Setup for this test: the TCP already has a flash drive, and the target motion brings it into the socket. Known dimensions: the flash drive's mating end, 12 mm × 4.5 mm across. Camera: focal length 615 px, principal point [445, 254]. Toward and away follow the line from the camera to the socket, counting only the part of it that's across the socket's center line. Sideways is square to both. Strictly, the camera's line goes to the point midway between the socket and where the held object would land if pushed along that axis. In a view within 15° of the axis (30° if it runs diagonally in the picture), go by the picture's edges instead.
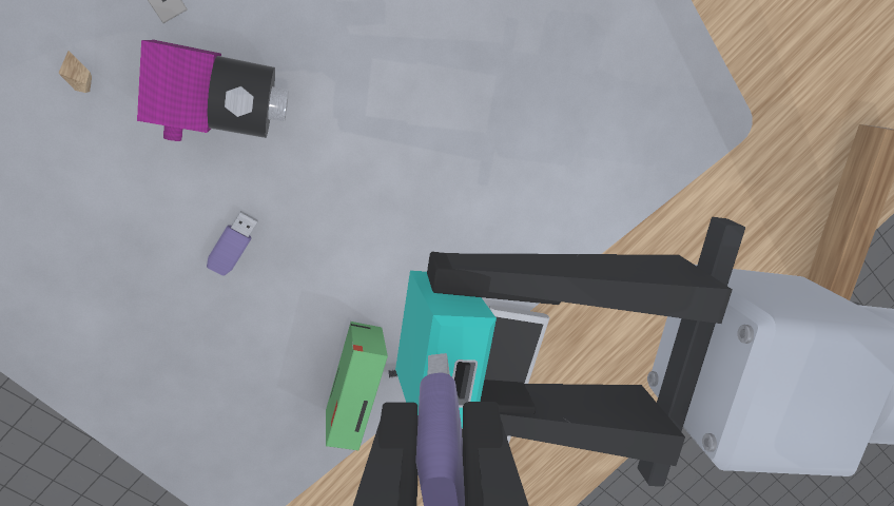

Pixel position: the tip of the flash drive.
[440, 375]

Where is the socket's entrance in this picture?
[462, 383]

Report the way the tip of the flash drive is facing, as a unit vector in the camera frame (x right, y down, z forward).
[-0.01, -0.35, 0.94]

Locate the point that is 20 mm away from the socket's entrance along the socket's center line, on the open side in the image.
[486, 431]

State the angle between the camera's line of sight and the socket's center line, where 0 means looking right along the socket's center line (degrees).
35

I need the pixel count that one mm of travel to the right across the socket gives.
4.0

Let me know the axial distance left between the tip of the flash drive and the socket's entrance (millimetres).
1.8

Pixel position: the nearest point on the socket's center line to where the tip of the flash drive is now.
[464, 387]

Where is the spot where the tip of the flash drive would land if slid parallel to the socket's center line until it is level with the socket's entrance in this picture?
[439, 371]

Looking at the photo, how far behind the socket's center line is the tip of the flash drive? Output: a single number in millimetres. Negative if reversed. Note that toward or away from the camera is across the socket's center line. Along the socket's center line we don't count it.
-6.2

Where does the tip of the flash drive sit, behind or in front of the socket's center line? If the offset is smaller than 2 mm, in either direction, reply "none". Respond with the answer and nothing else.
In front

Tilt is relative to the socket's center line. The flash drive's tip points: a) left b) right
b

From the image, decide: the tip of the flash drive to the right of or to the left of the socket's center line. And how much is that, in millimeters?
3.9 mm left

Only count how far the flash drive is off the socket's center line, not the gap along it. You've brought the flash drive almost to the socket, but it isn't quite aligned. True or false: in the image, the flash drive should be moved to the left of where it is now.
False

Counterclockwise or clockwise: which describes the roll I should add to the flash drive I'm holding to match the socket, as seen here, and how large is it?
Clockwise, 17°.

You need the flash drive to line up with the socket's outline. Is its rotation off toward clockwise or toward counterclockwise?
It's off toward counterclockwise.

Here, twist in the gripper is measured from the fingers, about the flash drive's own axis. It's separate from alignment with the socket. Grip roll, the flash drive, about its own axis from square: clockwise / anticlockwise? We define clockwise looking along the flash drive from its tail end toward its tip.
Anticlockwise

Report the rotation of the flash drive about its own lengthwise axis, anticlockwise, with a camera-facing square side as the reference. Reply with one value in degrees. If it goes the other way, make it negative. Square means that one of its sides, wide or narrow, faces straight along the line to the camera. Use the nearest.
7
